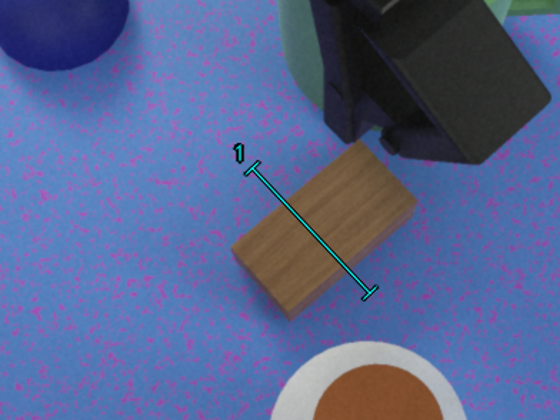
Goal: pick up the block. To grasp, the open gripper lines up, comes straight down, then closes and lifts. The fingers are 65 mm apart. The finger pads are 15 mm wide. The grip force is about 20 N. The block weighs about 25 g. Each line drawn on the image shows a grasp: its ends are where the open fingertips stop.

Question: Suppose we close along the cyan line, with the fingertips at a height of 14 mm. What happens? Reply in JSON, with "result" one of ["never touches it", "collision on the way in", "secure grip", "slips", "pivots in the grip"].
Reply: {"result": "secure grip"}
